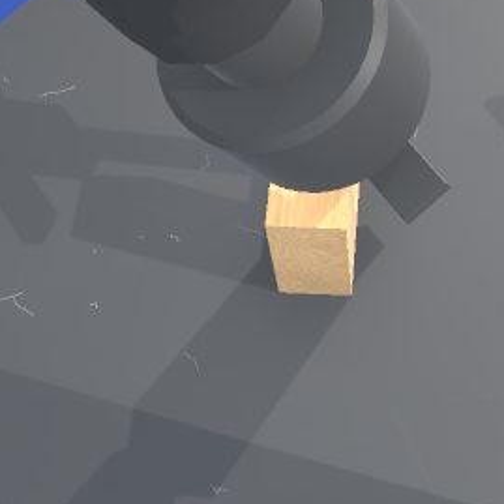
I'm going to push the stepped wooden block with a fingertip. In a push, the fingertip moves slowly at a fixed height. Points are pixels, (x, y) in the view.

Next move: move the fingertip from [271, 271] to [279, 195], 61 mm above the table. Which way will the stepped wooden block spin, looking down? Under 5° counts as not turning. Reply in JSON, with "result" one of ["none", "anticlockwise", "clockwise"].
{"result": "clockwise"}
